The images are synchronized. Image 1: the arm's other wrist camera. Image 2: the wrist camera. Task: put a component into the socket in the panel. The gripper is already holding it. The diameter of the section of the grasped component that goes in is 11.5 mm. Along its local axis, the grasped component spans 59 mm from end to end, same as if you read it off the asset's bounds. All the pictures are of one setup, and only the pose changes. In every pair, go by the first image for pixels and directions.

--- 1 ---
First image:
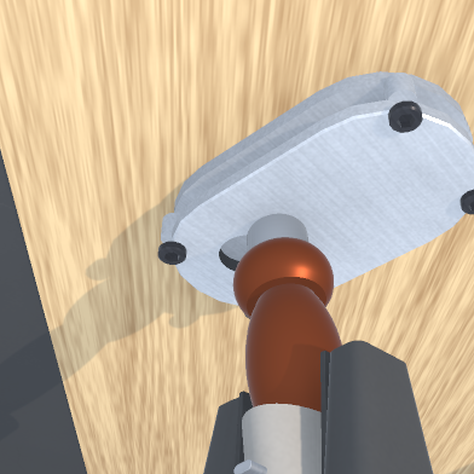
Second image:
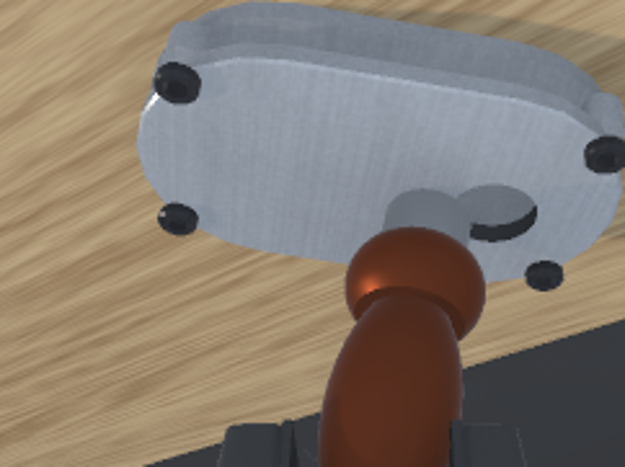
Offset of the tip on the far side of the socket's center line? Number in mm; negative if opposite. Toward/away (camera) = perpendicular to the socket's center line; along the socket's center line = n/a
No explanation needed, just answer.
-6.6
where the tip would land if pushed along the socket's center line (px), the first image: (276,232)
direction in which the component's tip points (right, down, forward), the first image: [-0.13, -0.72, 0.69]

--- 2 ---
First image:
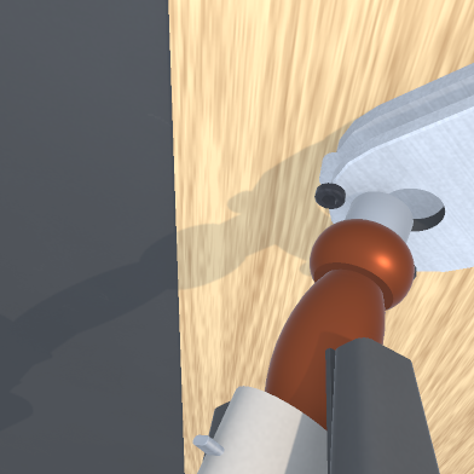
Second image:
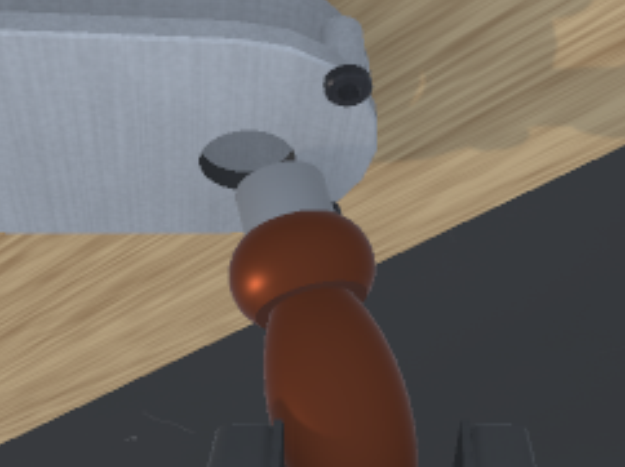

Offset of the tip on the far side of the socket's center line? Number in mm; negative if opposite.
-0.3
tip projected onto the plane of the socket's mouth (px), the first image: (383,207)
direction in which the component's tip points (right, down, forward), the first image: [0.35, -0.77, 0.54]
